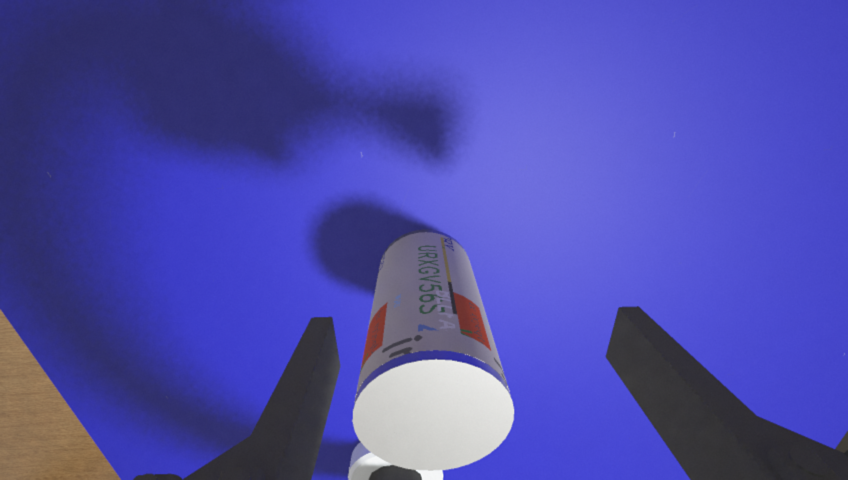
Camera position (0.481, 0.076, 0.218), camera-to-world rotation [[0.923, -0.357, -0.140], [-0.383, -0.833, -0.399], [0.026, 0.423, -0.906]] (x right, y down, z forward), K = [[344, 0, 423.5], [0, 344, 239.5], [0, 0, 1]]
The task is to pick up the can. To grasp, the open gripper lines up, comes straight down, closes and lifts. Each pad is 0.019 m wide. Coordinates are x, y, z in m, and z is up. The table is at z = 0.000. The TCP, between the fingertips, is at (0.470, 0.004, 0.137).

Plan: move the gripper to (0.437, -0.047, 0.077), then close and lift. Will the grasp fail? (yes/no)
no

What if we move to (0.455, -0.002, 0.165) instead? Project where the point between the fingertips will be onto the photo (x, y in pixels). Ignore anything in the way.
(442, 454)

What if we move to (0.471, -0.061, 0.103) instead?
(510, 387)

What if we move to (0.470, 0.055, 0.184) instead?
(397, 294)

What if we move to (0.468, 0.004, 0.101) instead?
(457, 277)
